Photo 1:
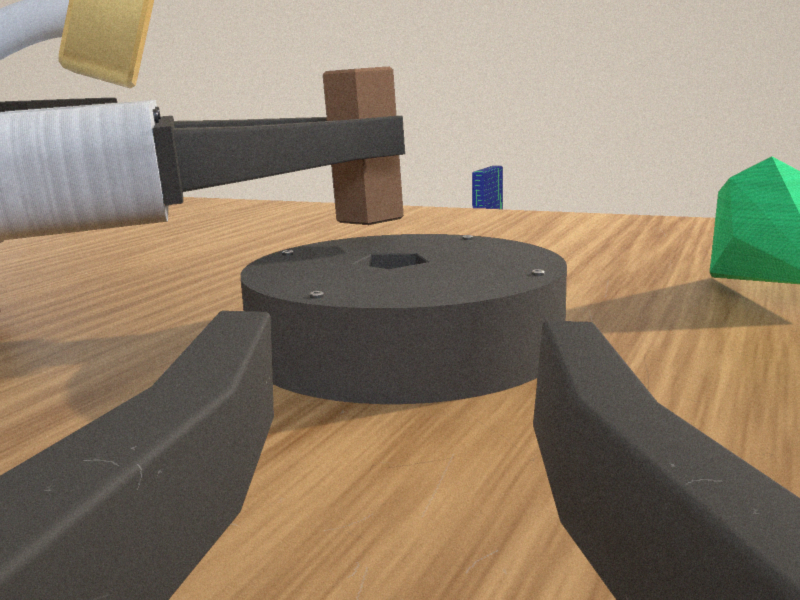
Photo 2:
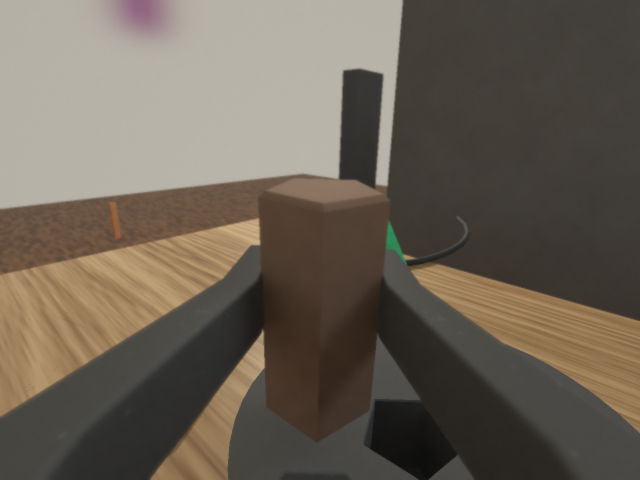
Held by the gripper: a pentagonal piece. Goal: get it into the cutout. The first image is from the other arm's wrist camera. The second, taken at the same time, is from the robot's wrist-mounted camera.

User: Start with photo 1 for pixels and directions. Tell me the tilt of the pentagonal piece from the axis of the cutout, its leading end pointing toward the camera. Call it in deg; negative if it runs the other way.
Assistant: -1

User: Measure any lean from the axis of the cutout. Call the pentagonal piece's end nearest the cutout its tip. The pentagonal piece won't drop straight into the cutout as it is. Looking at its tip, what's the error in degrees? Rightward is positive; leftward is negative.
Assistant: +2°

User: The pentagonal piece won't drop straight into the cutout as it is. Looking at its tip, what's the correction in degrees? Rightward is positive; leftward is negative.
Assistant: -2°

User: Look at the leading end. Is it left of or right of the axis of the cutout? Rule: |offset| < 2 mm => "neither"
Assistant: Left

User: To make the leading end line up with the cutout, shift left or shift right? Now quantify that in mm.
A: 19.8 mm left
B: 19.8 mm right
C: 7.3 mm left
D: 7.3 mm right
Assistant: D

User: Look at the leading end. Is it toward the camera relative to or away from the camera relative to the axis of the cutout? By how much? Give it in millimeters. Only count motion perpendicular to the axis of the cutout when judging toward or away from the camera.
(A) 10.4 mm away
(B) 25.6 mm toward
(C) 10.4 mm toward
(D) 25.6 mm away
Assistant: D

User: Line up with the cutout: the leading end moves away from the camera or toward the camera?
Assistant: Toward

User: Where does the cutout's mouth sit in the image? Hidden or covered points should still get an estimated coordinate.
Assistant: (391, 260)

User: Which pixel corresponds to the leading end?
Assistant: (371, 219)

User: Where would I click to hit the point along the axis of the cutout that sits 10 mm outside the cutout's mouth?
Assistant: (390, 233)

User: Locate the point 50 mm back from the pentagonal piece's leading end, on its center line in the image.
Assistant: (360, 90)

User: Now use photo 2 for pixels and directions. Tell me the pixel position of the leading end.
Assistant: (318, 399)

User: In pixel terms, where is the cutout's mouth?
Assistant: (410, 431)

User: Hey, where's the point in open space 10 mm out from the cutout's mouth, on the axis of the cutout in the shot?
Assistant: (414, 403)

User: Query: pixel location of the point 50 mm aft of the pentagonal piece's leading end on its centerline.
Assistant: (323, 224)

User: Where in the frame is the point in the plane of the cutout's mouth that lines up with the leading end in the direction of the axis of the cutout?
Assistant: (317, 431)

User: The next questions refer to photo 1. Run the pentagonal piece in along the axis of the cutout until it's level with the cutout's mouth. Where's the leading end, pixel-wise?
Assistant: (372, 247)

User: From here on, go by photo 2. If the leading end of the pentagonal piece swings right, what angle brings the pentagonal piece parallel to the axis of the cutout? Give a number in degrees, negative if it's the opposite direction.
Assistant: 1
